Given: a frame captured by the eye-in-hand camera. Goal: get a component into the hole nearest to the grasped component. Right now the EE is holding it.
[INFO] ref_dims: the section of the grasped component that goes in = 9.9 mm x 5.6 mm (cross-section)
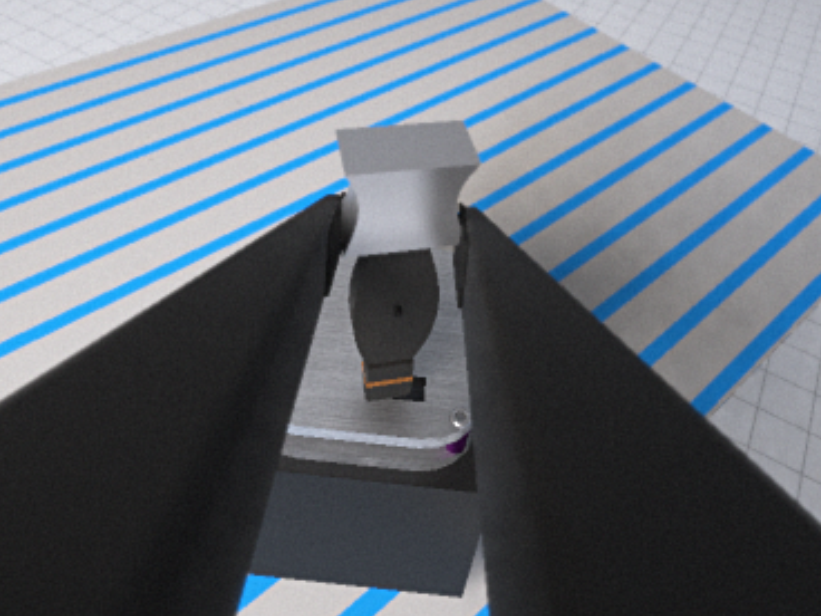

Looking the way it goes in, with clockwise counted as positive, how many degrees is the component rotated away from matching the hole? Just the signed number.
-16.8
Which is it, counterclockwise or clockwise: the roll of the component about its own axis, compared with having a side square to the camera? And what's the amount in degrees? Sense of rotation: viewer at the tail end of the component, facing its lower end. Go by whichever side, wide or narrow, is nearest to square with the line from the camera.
Counterclockwise, 15.1 degrees
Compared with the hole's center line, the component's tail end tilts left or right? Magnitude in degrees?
Right, 0.2 degrees
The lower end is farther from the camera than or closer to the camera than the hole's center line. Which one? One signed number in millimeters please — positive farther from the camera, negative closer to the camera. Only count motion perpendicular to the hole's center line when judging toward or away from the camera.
-2.0
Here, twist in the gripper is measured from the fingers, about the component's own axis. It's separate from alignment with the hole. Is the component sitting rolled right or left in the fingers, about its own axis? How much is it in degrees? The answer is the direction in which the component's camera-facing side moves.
Right, 15.1 degrees
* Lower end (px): (385, 389)
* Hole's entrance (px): (401, 387)
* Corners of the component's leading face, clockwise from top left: (365, 383), (401, 377), (405, 395), (368, 401)
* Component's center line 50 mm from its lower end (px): (399, 230)
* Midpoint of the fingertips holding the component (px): (400, 226)
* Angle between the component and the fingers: 64.5 degrees
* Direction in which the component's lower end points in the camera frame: [-0.08, 0.78, 0.62]
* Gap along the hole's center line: 1.6 mm
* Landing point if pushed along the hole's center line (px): (384, 393)
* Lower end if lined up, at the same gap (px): (402, 383)
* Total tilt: 0.3 degrees
